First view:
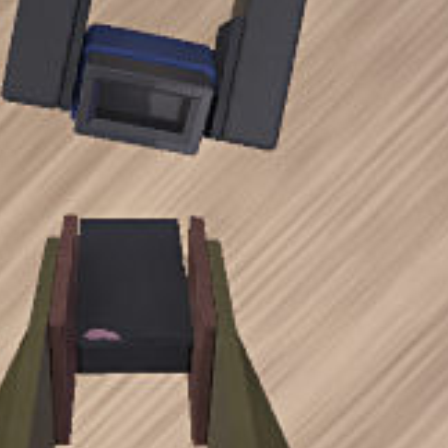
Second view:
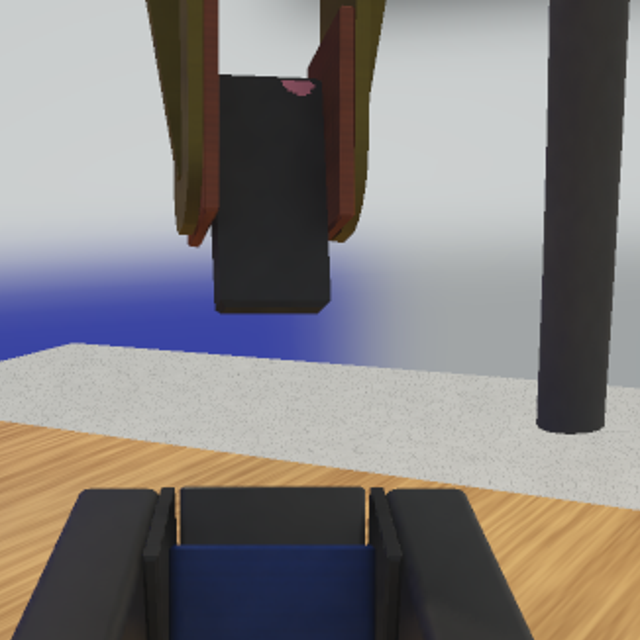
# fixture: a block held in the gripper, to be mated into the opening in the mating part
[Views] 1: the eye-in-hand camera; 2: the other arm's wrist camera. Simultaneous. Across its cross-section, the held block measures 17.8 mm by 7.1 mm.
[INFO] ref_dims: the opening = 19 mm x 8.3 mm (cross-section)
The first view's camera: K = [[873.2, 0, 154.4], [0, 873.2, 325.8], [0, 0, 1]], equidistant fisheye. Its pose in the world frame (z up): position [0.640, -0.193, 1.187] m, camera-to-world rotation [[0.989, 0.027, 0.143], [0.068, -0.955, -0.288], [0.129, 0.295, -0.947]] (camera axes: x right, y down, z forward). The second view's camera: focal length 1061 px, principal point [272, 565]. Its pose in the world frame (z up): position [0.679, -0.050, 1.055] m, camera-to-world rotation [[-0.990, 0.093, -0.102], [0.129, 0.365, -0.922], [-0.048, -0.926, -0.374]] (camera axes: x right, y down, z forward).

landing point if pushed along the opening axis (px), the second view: [272, 493]
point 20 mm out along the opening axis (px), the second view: [272, 357]
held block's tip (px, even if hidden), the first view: [128, 232]

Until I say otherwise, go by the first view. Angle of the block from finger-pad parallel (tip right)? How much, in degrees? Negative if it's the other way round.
-2
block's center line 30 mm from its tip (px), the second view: [264, 125]
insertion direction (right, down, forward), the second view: [0.00, 1.00, 0.02]
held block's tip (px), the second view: [272, 310]
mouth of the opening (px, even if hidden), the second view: [272, 489]
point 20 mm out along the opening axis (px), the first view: [142, 153]

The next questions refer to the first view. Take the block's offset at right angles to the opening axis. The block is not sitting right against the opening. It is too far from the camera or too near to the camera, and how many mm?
Too far from the camera, by 11.4 mm.

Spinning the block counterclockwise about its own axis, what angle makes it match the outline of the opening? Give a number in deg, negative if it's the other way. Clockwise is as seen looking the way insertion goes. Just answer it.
-11

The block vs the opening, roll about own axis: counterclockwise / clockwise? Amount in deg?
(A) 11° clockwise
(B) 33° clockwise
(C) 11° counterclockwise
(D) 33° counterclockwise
C
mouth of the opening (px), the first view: [142, 111]
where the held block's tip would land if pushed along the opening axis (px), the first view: [131, 160]
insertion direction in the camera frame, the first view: [-0.01, -0.61, 0.79]
